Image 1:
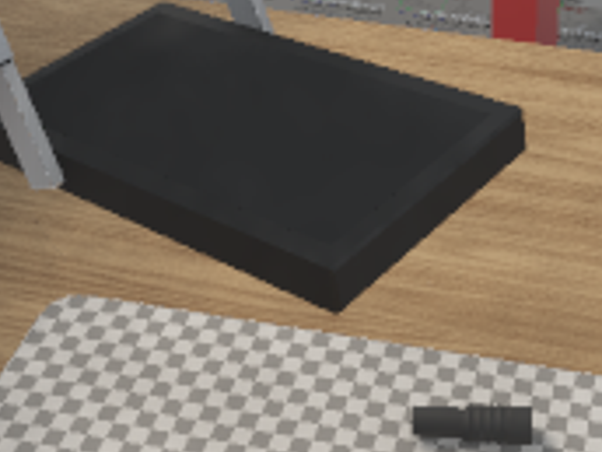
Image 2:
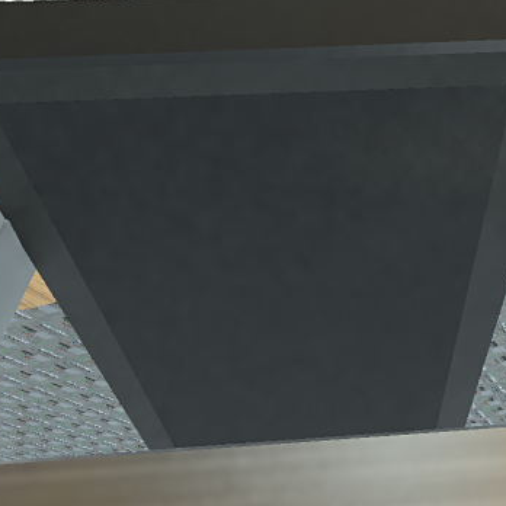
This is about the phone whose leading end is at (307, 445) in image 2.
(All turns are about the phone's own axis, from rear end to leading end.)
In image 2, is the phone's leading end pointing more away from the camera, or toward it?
Away

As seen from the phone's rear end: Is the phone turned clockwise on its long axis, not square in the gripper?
Yes

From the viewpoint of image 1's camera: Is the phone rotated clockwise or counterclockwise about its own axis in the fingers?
Counterclockwise

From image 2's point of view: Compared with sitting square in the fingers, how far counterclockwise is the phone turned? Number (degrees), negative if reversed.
-4
